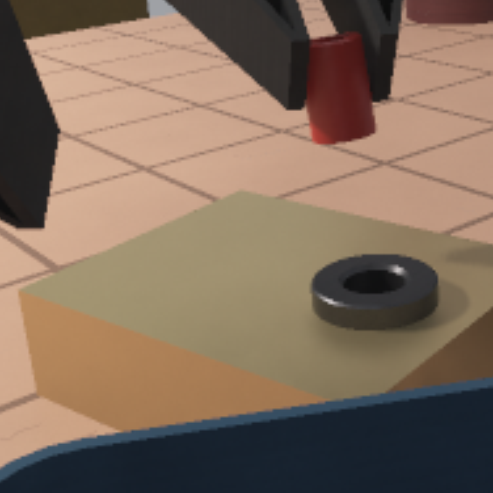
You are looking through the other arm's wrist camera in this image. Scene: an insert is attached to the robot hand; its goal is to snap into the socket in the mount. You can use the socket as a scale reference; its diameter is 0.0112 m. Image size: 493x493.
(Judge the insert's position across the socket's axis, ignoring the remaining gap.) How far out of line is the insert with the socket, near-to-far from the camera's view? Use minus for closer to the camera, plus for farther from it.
-7.6 mm

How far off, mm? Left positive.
3.7 mm

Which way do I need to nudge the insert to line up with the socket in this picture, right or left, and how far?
Right, 3.7 mm

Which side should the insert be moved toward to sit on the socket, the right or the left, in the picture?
right

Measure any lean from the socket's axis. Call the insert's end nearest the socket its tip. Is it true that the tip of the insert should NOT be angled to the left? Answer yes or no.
no

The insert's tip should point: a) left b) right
a
